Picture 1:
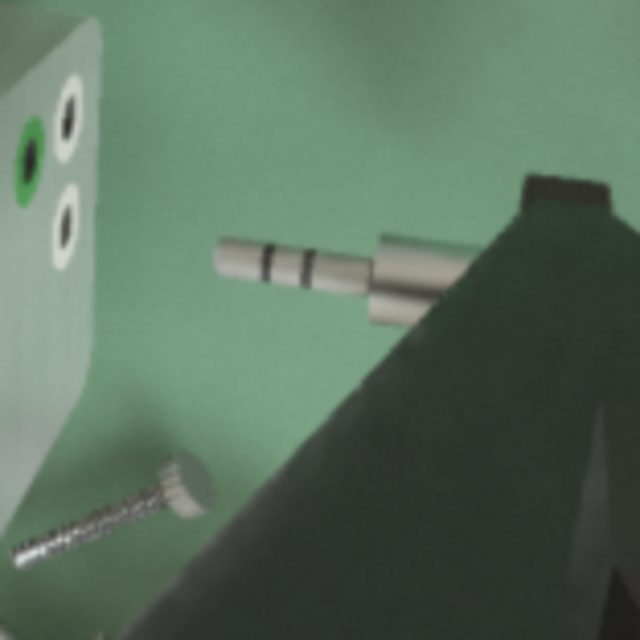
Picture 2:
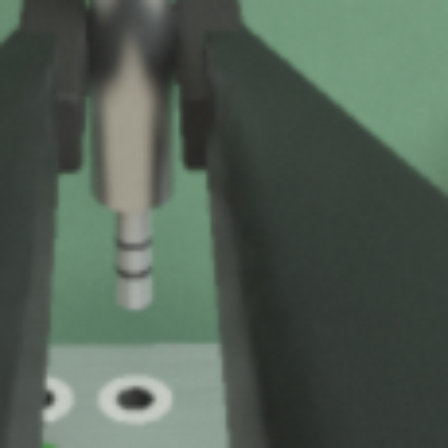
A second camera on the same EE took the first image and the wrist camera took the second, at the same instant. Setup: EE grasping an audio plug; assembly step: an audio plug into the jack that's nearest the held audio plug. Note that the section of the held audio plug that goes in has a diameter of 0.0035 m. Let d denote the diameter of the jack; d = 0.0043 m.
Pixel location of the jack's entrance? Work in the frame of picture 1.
(65, 226)
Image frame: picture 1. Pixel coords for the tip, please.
(216, 254)
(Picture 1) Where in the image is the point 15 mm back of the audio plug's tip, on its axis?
(386, 279)
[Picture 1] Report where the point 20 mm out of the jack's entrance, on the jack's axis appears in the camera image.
(285, 262)
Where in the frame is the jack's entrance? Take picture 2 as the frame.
(135, 399)
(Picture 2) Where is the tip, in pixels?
(134, 302)
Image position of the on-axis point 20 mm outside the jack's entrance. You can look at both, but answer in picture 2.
(133, 252)
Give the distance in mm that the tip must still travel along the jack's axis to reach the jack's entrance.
13.9 mm
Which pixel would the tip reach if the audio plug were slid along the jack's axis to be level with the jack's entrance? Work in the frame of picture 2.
(135, 402)
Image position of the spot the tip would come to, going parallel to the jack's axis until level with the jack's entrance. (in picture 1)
(63, 228)
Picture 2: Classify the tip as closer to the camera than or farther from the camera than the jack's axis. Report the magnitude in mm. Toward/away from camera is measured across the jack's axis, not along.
Closer, 0.5 mm
